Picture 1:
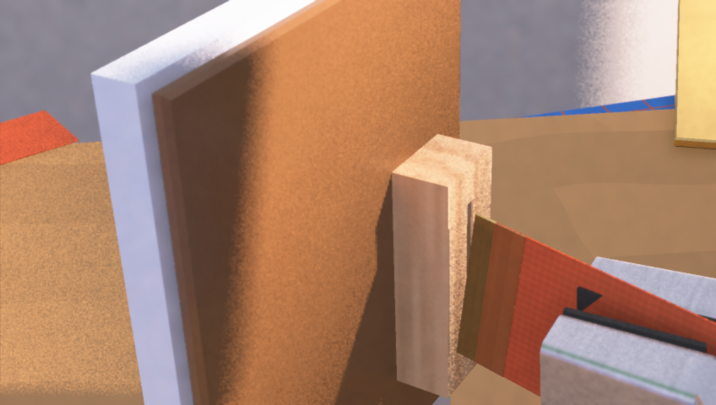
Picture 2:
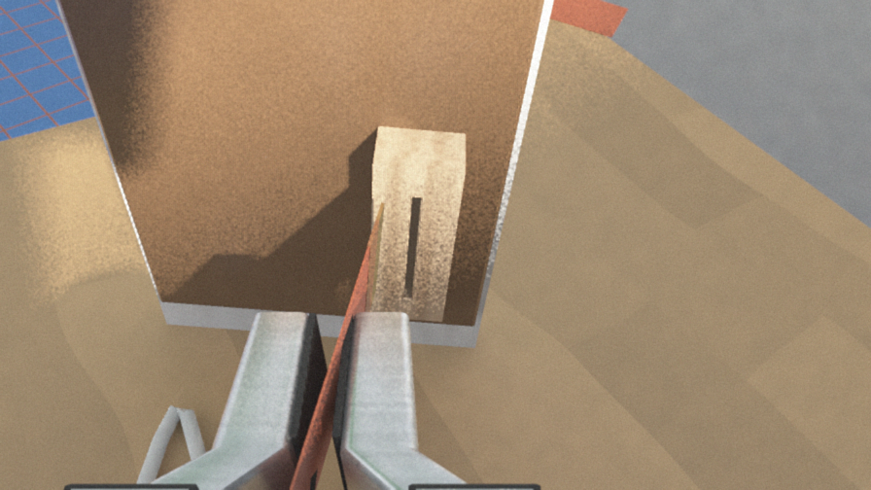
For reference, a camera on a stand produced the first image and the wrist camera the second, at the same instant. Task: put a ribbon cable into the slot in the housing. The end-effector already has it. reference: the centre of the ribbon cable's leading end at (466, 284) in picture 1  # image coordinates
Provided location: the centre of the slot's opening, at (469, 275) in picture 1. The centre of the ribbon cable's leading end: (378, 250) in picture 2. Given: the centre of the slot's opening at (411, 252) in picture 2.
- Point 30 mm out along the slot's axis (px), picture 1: (630, 323)
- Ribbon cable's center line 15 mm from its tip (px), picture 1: (539, 321)
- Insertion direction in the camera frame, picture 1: [-0.85, -0.24, 0.47]
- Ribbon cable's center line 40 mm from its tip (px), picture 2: (317, 447)
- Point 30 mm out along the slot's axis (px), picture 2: (401, 384)
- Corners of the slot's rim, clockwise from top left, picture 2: (411, 198), (421, 198), (411, 299), (403, 298)
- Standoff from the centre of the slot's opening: 2.7 mm
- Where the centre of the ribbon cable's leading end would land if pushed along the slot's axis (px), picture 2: (379, 240)
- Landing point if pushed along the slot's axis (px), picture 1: (452, 280)
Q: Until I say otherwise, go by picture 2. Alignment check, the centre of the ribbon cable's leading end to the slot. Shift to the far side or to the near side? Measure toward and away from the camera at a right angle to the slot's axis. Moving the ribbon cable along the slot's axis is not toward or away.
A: Far side
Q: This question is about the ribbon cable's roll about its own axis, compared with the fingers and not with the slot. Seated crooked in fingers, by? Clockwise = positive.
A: +7°
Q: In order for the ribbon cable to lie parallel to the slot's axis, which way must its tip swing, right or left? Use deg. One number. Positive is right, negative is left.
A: -8
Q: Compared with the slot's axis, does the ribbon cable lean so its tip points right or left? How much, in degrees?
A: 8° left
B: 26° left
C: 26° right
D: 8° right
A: D
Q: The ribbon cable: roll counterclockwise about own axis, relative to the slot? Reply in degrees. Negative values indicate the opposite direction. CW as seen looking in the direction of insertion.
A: -3
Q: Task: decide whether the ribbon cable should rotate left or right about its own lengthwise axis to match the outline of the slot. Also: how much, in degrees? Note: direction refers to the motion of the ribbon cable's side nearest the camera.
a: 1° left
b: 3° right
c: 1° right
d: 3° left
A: d
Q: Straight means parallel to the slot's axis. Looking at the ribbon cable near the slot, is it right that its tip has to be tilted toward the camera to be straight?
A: No
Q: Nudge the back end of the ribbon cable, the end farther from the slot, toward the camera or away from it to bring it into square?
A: Toward the camera
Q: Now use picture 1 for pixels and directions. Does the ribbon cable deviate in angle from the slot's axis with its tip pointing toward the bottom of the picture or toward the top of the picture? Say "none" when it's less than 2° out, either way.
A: Up
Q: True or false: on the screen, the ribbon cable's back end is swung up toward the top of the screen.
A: False
